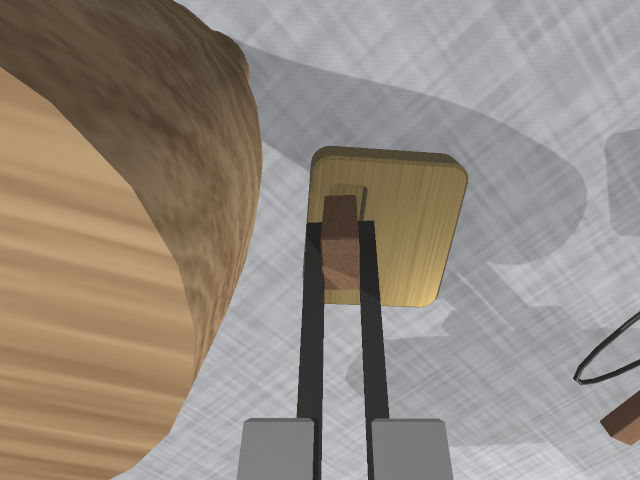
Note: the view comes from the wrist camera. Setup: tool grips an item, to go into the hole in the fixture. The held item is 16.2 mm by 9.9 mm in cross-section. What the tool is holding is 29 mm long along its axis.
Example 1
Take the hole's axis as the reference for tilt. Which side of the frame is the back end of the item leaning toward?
Left

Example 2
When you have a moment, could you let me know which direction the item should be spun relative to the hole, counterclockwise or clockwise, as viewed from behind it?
Clockwise

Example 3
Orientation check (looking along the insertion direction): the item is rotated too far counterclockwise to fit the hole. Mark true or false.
True

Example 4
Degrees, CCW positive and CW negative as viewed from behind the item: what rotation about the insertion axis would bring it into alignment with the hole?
-8.1°

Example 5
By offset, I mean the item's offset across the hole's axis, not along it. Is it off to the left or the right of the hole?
left

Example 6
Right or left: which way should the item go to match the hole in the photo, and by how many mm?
Right, 2.4 mm

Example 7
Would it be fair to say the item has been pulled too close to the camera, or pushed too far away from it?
pulled

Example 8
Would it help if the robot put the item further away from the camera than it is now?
Yes
